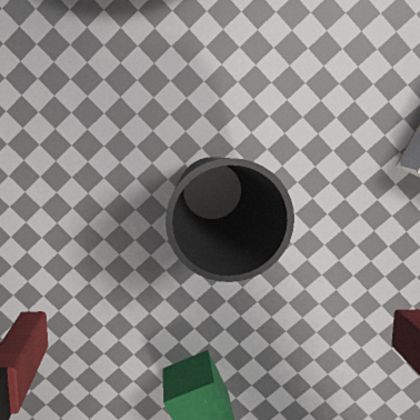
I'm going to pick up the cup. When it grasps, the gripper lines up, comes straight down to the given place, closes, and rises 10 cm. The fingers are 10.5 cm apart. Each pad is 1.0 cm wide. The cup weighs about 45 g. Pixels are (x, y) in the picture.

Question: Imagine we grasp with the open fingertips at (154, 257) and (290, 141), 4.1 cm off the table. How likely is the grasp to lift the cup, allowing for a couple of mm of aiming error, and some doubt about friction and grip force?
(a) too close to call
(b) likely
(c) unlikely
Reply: b
